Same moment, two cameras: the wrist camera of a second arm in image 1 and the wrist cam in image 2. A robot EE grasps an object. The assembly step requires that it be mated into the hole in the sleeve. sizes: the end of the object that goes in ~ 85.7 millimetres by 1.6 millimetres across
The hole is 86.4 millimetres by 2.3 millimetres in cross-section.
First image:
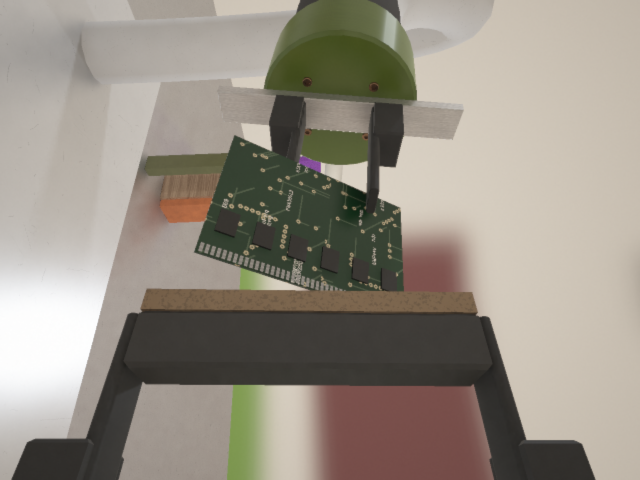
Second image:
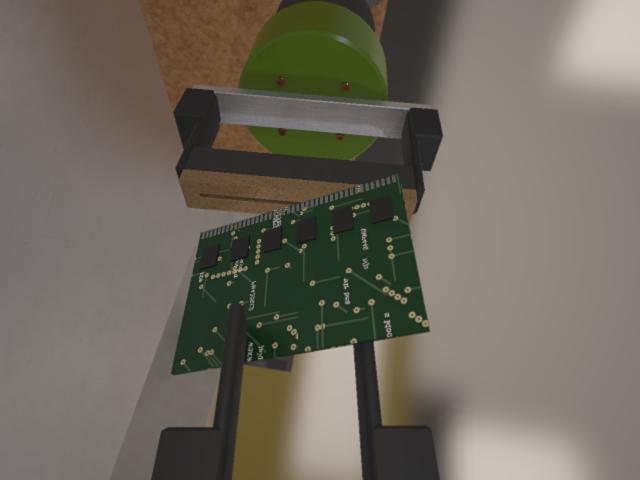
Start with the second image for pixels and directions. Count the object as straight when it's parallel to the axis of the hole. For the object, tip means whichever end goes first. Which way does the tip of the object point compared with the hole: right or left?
Left
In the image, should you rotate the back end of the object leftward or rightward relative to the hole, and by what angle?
Leftward, 6°
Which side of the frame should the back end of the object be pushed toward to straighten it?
Left
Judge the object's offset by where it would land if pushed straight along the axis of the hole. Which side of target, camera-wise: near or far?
Near.
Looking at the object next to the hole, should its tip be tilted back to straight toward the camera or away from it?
Its tip should be tilted back away from the camera.
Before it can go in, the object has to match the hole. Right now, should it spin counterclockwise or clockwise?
clockwise
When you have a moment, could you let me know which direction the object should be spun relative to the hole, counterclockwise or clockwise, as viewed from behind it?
Clockwise
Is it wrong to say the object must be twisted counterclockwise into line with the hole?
Yes
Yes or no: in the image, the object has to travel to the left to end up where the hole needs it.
No
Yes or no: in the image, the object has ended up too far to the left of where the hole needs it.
Yes
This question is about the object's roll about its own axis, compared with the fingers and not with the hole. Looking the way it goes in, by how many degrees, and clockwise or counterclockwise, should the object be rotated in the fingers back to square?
It should be rotated 26° clockwise back to square.
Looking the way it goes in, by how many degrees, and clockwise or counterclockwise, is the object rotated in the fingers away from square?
It's rotated 26° counterclockwise away from square.
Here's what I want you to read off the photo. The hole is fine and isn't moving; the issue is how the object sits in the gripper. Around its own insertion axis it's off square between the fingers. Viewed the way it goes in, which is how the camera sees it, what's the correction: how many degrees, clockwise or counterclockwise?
26 degrees clockwise
